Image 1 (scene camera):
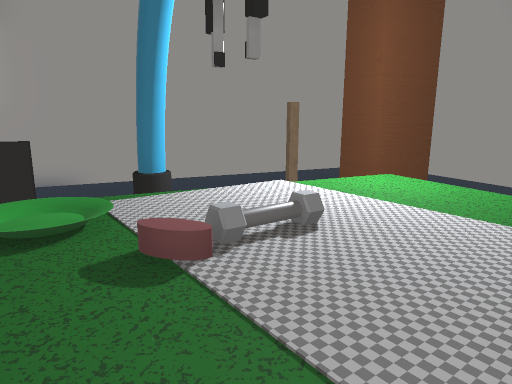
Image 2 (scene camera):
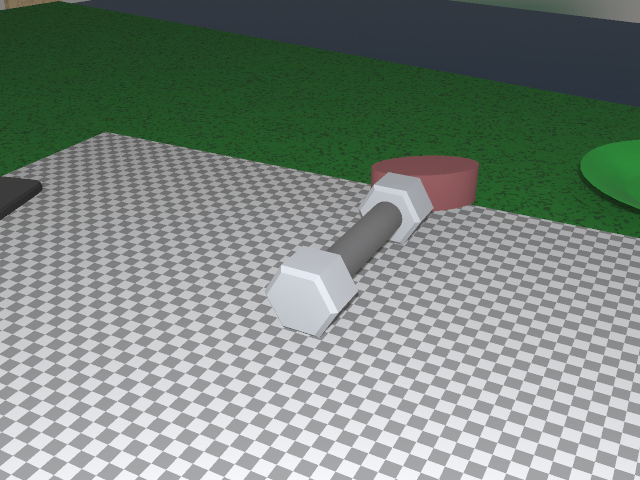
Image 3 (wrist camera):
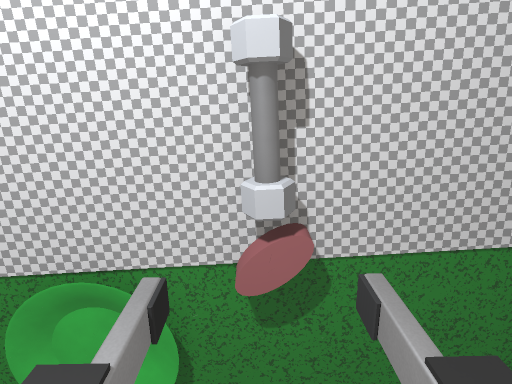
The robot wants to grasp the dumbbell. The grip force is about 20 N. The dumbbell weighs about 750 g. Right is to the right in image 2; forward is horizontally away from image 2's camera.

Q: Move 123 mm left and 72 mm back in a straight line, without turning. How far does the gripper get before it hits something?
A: All the way
